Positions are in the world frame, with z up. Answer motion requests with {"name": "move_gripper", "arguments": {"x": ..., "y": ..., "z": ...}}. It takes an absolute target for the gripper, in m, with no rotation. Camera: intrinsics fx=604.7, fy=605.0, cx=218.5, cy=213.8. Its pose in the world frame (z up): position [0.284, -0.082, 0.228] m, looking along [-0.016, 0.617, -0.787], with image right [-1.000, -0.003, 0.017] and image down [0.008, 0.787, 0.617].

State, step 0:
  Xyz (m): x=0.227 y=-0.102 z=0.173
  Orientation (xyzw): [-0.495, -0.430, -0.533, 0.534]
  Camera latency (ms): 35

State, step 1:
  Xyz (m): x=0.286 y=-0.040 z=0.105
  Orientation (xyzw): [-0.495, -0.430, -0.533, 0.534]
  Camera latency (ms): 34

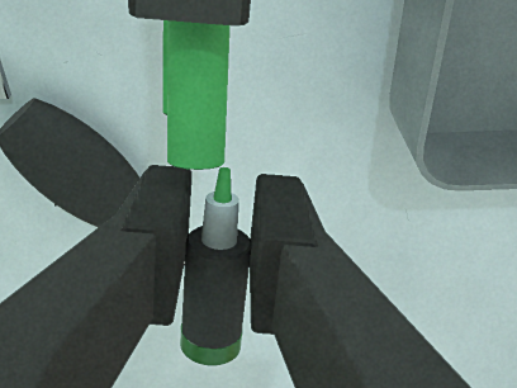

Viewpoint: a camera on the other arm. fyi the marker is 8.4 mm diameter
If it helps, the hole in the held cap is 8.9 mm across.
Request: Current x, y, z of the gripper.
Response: x=0.286 y=-0.040 z=0.105
